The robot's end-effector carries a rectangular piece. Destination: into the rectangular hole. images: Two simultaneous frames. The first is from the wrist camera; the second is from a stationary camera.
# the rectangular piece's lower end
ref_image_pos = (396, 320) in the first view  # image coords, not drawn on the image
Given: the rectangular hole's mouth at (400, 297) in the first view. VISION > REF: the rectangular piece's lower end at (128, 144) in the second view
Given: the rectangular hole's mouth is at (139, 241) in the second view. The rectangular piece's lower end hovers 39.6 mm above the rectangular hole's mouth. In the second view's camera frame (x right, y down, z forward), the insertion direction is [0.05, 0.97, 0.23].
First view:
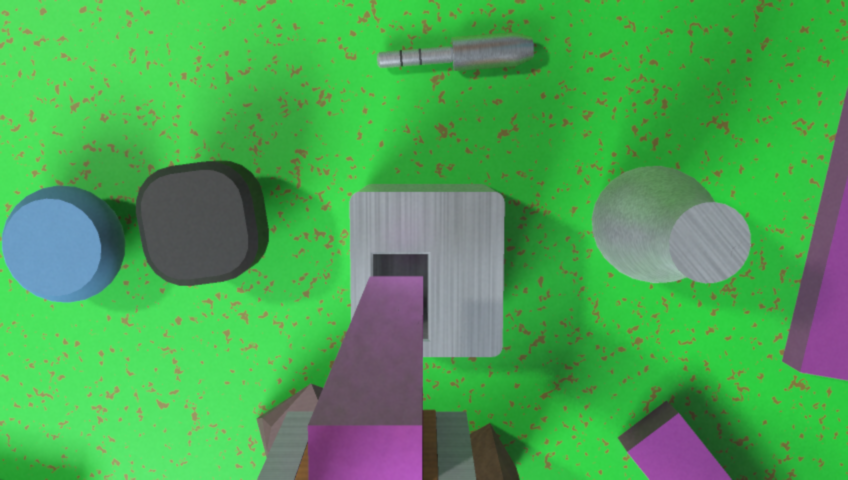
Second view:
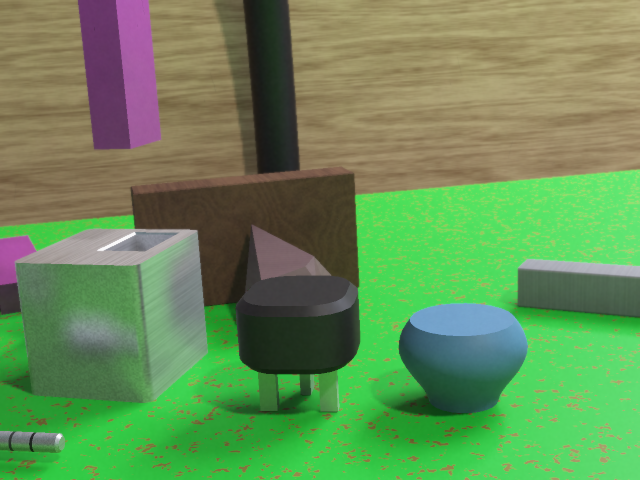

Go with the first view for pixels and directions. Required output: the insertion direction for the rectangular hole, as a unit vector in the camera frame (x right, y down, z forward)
[0.00, -0.12, 0.99]
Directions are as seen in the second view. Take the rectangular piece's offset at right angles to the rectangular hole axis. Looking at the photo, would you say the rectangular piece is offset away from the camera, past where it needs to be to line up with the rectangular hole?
No
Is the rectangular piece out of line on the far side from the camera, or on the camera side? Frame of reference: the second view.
On the camera side, 0.9 mm.
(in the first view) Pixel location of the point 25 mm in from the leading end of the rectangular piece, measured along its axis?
(393, 342)
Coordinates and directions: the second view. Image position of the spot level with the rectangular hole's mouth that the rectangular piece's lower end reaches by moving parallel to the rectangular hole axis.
(138, 241)
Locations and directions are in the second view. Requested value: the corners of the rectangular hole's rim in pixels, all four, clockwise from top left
(99, 250), (135, 232), (177, 233), (144, 250)
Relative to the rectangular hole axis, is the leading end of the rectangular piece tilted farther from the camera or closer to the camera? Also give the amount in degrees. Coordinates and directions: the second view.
0.1° closer
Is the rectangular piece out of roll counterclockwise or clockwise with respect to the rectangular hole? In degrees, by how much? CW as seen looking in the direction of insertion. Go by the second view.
0.0°
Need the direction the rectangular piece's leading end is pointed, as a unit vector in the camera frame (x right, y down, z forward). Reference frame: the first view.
[0.00, -0.13, 0.99]
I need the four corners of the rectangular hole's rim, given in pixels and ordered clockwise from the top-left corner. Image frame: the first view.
(372, 254), (428, 254), (428, 339), (373, 339)
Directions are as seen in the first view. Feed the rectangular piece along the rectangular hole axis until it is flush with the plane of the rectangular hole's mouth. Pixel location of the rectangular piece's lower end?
(400, 294)
